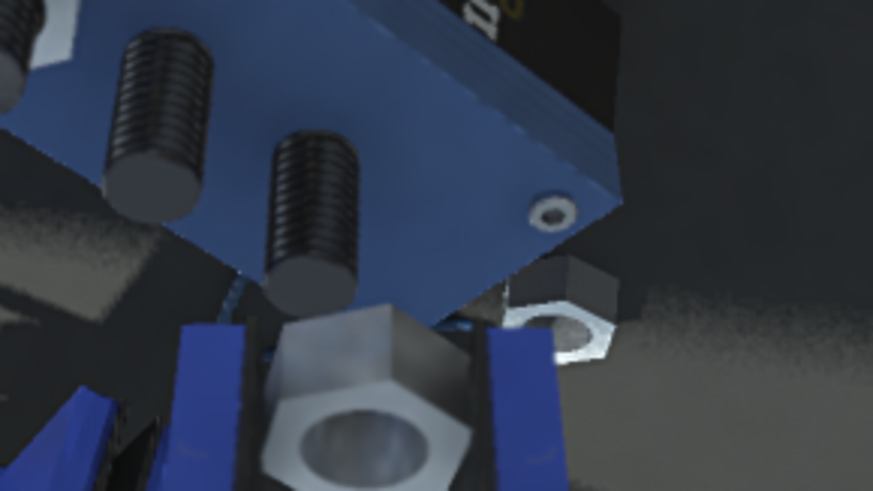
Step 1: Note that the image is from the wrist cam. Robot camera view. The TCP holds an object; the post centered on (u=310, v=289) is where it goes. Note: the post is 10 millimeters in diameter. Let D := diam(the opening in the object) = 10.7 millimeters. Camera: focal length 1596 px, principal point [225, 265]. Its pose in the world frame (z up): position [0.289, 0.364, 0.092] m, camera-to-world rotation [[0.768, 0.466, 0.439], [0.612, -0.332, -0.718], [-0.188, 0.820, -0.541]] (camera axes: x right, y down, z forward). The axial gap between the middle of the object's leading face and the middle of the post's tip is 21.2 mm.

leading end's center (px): [364, 372]
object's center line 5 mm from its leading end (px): [364, 417]
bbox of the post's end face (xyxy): [263, 258, 357, 319]
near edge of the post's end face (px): [310, 257]
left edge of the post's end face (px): [263, 288]
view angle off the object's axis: 49°
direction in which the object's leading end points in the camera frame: [0.07, -0.72, 0.70]
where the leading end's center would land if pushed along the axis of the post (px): [366, 197]
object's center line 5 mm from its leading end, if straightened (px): [364, 418]
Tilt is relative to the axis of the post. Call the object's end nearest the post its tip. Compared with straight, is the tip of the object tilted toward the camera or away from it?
The tip is tilted 2° away from the camera.
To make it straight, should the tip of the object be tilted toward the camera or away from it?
The tip should be tilted 2° toward the camera.
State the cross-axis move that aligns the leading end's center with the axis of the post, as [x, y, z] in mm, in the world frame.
[5.0, -13.4, 2.6]
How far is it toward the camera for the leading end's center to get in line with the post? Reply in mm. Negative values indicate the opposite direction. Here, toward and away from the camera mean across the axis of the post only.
-14
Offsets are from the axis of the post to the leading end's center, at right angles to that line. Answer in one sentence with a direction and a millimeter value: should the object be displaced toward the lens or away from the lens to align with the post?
It should be displaced 14 mm away from the lens.
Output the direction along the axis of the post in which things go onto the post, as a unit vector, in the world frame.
[0.00, -0.19, -0.98]
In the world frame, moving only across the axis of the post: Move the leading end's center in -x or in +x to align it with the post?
+x
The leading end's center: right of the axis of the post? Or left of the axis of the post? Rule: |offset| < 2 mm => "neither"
right
